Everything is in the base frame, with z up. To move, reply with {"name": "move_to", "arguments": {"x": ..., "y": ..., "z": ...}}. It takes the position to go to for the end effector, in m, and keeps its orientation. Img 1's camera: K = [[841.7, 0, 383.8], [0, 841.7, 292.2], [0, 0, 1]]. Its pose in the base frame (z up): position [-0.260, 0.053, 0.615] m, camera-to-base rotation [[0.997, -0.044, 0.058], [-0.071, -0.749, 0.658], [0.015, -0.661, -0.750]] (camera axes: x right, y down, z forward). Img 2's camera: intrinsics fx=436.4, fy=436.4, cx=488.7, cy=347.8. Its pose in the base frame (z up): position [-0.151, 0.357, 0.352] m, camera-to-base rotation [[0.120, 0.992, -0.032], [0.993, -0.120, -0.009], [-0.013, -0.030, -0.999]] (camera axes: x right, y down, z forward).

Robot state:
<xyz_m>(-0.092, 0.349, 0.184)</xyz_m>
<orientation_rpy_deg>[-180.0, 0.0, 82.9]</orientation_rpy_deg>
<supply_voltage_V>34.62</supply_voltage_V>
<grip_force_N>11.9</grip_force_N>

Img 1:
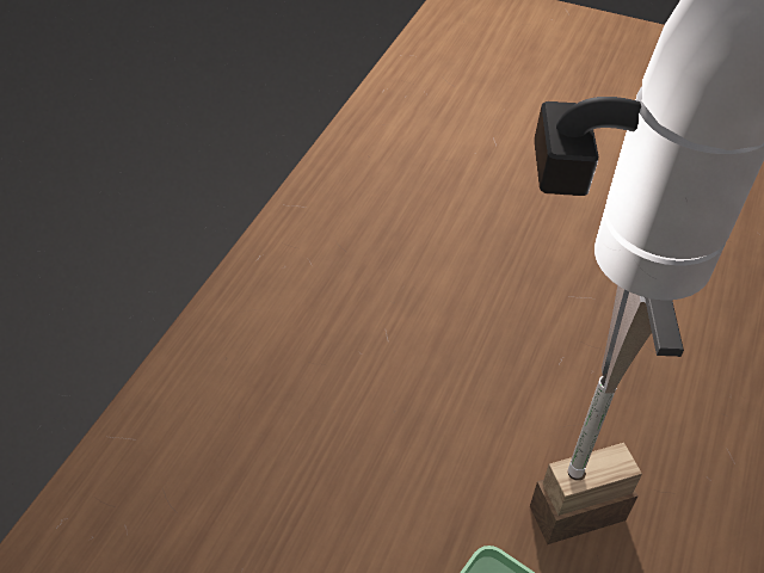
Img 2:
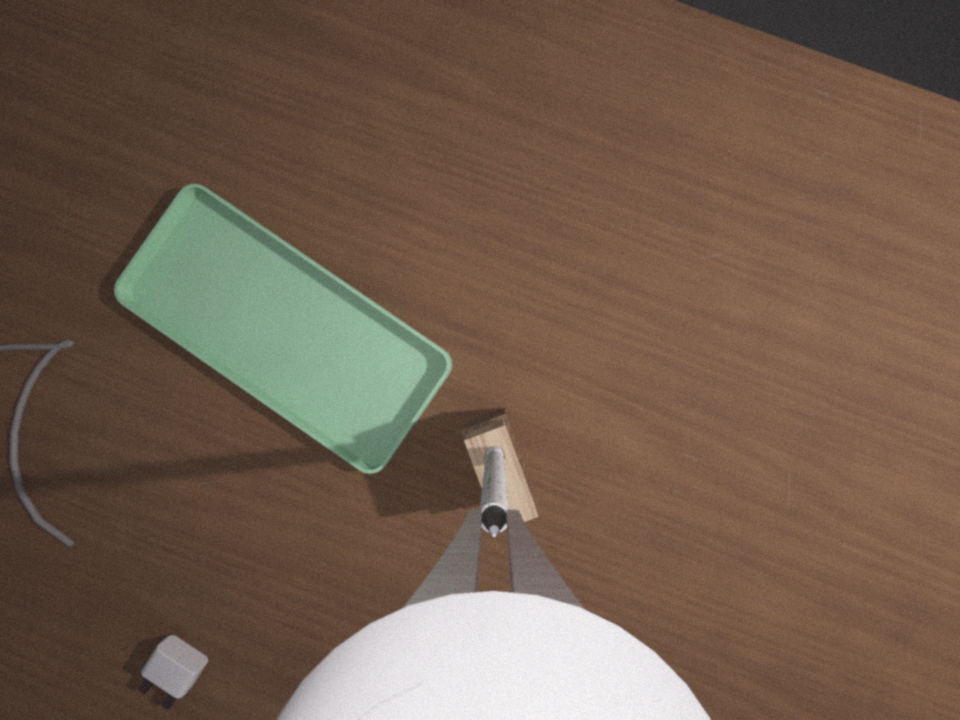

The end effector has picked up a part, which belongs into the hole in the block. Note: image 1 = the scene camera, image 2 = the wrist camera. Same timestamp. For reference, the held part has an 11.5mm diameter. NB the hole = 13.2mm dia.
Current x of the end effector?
-0.092

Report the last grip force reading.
11.9 N

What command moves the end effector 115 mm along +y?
{"name": "move_to", "arguments": {"x": -0.092, "y": 0.464, "z": 0.184}}
